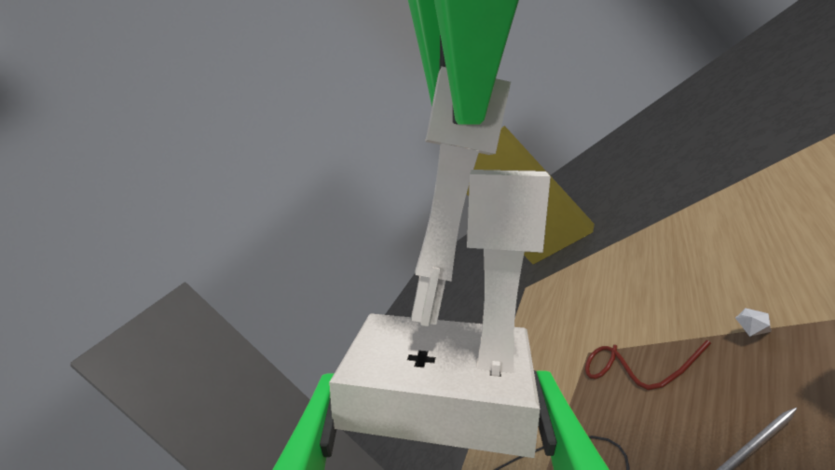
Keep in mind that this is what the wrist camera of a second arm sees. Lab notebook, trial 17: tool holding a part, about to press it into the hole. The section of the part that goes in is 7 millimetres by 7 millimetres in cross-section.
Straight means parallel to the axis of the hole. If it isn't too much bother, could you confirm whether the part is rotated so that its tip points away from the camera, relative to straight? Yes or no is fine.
No

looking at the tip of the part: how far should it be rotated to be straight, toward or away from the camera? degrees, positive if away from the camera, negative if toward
+9°

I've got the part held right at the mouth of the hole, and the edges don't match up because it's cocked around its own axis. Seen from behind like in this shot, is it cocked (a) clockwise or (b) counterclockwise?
b

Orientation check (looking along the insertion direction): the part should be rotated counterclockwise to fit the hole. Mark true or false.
False

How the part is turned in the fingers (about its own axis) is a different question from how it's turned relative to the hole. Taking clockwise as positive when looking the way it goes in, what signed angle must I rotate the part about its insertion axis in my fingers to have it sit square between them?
-12°

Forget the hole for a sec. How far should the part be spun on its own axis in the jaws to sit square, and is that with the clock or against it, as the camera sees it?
12 degrees against the clock

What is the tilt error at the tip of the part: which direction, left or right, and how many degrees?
Left, 11°

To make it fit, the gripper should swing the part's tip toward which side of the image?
Right

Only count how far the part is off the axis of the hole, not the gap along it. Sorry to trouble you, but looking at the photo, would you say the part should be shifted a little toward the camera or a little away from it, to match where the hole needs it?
toward
